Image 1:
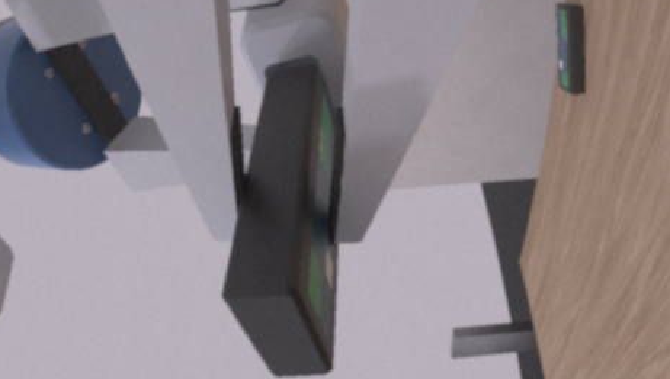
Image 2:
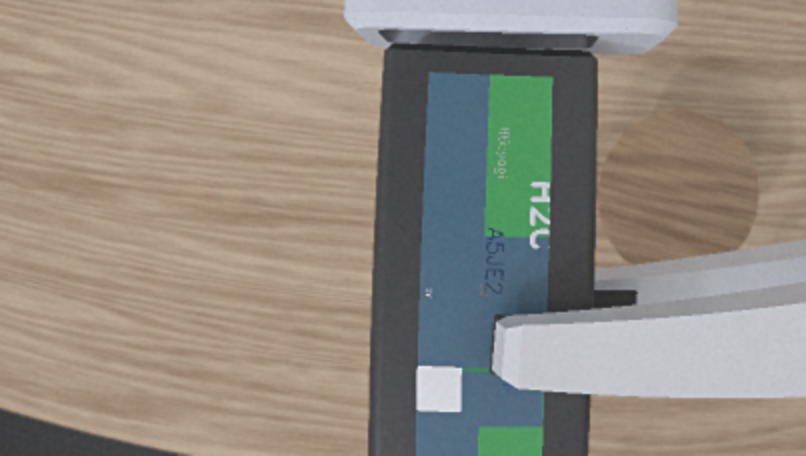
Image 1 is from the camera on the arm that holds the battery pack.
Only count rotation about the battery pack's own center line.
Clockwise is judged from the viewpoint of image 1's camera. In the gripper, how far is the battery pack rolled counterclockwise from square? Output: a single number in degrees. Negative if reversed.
15.7
